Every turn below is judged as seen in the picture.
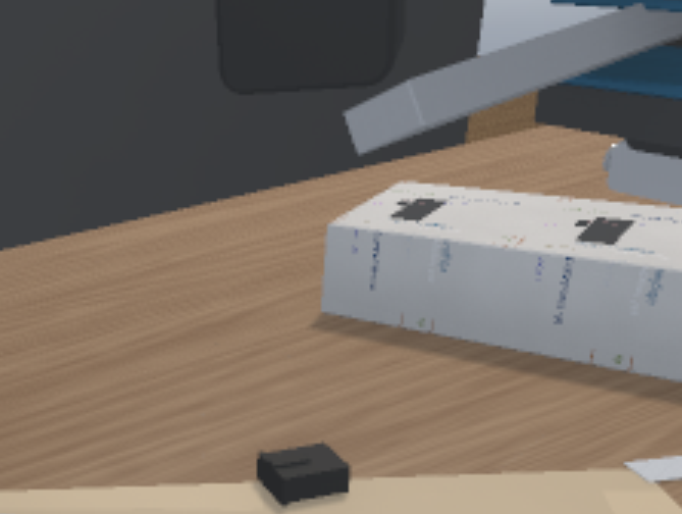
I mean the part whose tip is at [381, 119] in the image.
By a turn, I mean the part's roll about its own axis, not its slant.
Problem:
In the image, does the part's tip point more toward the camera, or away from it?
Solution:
toward

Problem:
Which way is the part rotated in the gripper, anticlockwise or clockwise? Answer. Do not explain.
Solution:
anticlockwise

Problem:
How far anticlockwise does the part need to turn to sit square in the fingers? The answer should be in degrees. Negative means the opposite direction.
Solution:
-29
